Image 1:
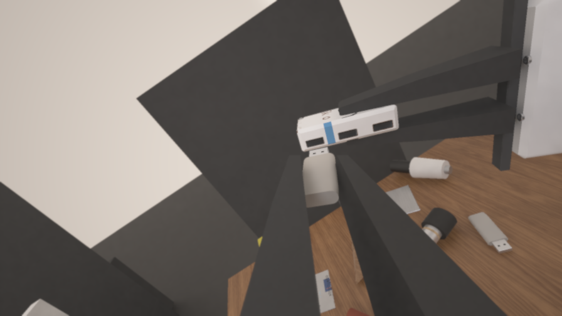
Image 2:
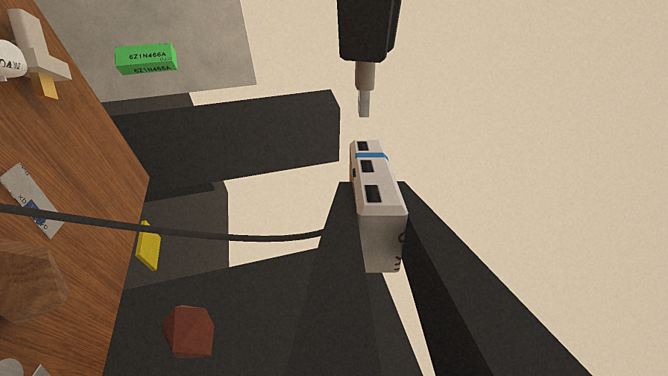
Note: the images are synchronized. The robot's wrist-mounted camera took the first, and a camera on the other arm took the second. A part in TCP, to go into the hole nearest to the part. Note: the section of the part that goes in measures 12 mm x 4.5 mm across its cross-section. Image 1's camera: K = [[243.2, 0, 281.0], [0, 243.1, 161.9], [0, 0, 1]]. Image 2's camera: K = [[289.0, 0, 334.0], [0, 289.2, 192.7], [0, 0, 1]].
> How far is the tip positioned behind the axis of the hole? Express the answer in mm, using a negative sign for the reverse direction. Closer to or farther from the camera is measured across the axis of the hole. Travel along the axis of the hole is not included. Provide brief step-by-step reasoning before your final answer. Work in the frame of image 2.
Image 2: tip at (363,114), hole at (362,146)
Image 1: tip at (319,151), hole at (315,142)
Let g be the gap along the axis, d the offset away from image 2's camera, and s the offset to the right in image 2
s ≈ -0.4 mm
In image 2 it looks 14.6 mm out along the axis: 0.93 g + 0.37 d = 14.6
In image 1 it looks 2.2 mm across the axis (right is positive): -1.0 d - 0.06 s = 2.2
Solving: g = 16.6 mm, d = -2.2 mm
So: -2.2
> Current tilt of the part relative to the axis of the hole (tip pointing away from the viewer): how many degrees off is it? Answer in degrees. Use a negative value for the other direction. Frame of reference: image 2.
-3
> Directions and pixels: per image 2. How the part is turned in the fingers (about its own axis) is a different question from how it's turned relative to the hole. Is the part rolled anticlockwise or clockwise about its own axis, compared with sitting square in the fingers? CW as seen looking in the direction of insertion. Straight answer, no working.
anticlockwise
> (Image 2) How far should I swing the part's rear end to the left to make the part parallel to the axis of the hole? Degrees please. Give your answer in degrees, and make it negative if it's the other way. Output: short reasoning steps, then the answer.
Tip at (363,114)
20 mm back along its center line: (364,68)
If it were straight, that would be at (365,68)
The difference has a component of 0.4 px to the left
At about 2.29 px/mm, that's 0.4 / 2.29 = 0.2 mm
Its rear end leans asin(0.2 / 20) = 1° that way, so its tip points to the right
So: -1
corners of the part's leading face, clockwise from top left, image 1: (309,150), (327,146), (329,152), (311,156)
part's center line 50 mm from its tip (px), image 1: (319,196)
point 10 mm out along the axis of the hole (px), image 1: (315,147)
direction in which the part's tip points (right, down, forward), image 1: [0.14, -0.46, 0.88]
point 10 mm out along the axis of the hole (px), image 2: (363,126)
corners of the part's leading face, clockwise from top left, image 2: (357,111), (366,111), (369,117), (359,117)
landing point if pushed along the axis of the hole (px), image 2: (361,147)
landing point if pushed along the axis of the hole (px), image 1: (318,142)
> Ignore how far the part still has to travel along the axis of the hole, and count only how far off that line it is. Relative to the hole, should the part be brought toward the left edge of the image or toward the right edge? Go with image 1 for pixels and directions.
It should be brought toward the left edge.
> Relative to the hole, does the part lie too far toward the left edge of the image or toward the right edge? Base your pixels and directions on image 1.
It lies too far toward the right edge.
